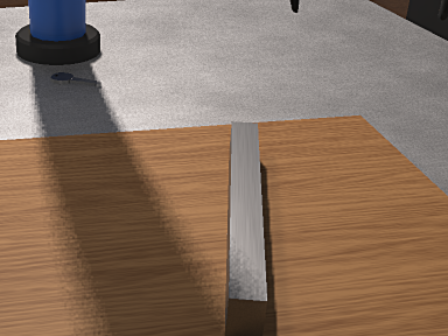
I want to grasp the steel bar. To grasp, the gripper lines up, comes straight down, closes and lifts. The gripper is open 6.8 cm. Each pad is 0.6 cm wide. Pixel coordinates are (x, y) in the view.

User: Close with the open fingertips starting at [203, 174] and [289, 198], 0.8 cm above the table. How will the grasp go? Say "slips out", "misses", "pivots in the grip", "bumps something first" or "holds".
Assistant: pivots in the grip
